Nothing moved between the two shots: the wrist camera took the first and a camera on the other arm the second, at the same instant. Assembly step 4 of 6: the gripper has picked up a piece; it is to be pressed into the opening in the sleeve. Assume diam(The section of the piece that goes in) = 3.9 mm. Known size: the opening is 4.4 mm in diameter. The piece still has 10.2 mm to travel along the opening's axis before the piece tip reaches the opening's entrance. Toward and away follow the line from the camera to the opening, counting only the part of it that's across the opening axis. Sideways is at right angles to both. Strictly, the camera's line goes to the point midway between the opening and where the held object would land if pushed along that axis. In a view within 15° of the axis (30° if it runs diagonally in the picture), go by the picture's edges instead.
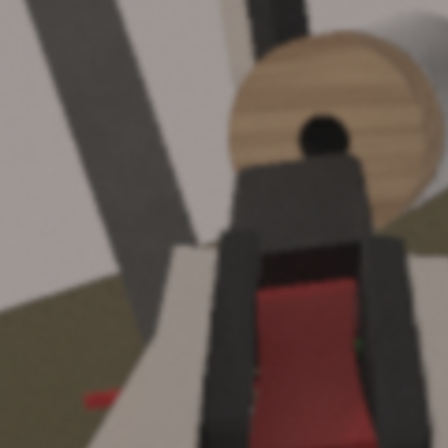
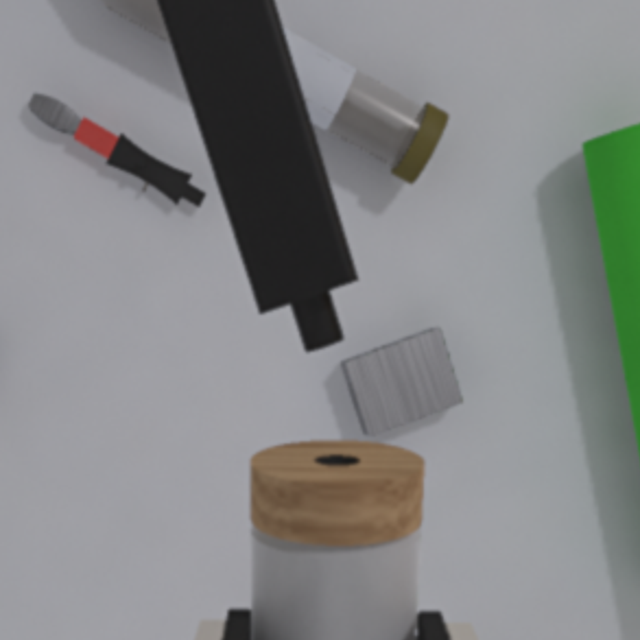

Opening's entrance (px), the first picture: (324, 140)
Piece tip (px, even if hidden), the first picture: (302, 194)
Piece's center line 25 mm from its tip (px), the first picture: (305, 275)
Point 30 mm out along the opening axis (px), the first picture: (183, 203)
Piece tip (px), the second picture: (325, 346)
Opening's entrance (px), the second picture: (337, 460)
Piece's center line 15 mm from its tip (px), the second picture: (274, 183)
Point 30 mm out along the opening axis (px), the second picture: (344, 113)
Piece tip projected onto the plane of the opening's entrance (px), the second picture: (323, 453)
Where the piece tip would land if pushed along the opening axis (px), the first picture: (343, 173)
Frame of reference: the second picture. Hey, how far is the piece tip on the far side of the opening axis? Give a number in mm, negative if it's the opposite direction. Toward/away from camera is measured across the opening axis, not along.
3
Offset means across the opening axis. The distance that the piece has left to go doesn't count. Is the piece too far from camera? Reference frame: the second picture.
Yes
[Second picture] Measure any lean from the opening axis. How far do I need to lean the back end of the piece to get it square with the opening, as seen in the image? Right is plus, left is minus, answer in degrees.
19°
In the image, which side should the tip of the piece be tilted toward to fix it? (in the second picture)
Left
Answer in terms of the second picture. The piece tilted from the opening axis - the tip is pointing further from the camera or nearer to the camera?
Nearer
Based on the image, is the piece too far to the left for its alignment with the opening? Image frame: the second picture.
Yes
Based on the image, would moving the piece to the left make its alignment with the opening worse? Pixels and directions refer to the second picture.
Yes
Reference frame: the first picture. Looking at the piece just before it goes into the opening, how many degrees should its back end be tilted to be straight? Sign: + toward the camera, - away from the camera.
-16°
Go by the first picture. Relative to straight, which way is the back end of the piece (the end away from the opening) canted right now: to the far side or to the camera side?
Camera side
